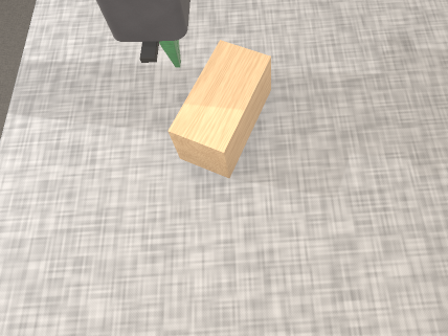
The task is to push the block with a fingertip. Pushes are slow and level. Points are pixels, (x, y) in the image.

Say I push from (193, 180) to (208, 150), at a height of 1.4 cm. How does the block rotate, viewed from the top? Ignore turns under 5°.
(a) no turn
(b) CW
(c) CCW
a
